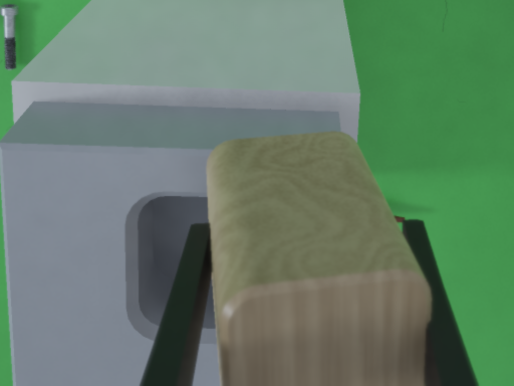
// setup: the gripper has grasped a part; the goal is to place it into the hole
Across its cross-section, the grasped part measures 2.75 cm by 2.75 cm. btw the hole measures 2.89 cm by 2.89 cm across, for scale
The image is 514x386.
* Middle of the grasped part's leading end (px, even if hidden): (284,202)
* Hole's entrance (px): (212,270)
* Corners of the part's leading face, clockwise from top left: (210,143), (354,132), (352,256), (215,272)
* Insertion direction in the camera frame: [-0.04, -0.26, 0.96]
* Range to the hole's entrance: 16.3 cm
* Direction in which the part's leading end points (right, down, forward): [-0.19, -0.26, 0.95]
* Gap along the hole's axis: 4.4 mm
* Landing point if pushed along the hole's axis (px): (285,190)
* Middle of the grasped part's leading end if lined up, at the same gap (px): (209,284)
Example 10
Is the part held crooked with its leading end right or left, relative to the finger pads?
Left
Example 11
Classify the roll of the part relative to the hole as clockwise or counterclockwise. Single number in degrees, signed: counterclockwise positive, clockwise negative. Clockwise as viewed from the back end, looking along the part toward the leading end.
3
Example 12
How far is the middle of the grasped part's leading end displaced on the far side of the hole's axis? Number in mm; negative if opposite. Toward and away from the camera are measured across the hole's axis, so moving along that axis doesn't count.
-18.4
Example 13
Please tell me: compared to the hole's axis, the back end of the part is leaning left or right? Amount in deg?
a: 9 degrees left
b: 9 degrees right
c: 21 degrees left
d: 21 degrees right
b
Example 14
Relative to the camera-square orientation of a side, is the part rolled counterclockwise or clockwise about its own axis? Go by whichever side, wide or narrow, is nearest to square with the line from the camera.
Clockwise
